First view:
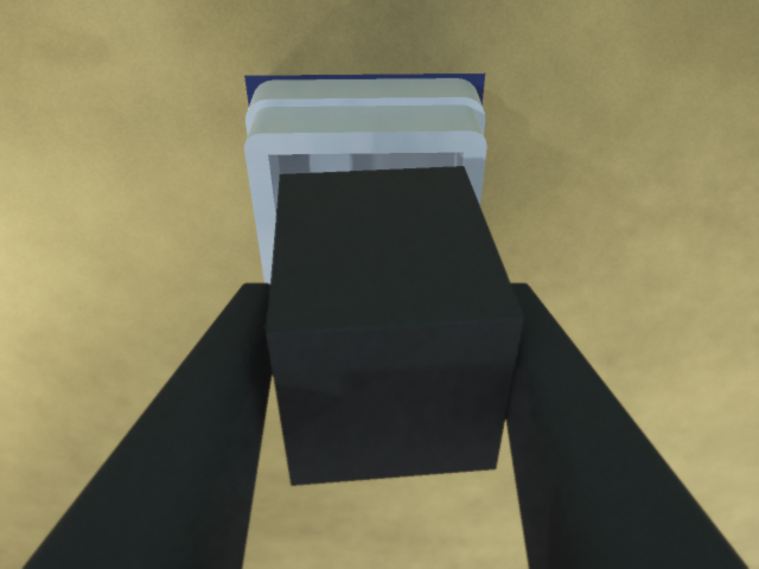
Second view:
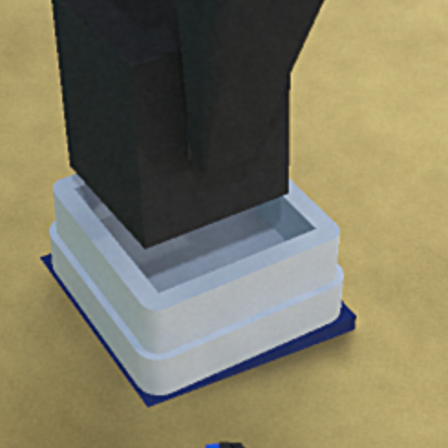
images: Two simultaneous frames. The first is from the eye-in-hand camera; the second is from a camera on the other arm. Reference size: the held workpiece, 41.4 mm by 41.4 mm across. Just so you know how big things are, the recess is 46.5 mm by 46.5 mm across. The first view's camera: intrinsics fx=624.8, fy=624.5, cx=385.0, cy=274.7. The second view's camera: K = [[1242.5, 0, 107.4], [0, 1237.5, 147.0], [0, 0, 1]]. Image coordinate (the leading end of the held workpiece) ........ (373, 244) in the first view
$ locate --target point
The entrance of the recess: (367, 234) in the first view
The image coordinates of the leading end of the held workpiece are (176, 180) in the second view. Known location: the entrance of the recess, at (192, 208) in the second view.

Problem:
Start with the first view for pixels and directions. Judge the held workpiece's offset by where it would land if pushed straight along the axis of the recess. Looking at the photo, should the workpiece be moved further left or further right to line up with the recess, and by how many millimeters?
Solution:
Further left, 1 mm
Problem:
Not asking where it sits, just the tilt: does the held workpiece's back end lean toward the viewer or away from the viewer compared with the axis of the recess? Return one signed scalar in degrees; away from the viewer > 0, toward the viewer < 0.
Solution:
0.2
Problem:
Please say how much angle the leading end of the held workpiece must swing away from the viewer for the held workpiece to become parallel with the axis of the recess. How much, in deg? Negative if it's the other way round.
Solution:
0.2
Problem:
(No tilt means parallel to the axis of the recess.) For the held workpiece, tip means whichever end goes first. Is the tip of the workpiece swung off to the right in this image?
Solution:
No.
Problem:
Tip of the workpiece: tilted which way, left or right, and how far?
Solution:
3.8° to the left
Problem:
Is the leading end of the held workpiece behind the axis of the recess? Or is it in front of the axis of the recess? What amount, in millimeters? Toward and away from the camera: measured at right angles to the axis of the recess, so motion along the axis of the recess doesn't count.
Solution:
4 mm in front
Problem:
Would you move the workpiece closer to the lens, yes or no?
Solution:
No
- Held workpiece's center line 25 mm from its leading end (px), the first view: (382, 312)
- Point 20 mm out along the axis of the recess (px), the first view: (368, 282)
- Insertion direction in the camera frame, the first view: [-0.03, -0.61, 0.79]
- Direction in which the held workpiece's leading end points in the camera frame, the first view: [-0.09, -0.61, 0.78]
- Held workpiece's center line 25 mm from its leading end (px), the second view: (172, 98)
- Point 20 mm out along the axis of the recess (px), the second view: (191, 148)
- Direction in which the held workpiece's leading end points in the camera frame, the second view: [0.07, 0.82, 0.56]
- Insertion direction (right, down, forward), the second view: [0.05, 0.79, 0.61]
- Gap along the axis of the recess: 10 mm
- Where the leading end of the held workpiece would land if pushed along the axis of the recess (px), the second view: (176, 209)
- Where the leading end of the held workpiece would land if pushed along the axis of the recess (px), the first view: (373, 222)
